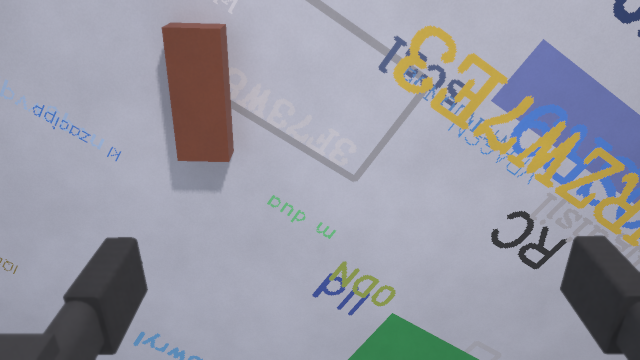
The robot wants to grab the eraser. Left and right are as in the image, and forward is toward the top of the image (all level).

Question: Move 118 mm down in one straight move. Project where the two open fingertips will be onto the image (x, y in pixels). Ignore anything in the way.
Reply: (226, 115) and (452, 114)

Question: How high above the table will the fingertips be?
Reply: -5 mm

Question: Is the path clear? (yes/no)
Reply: no
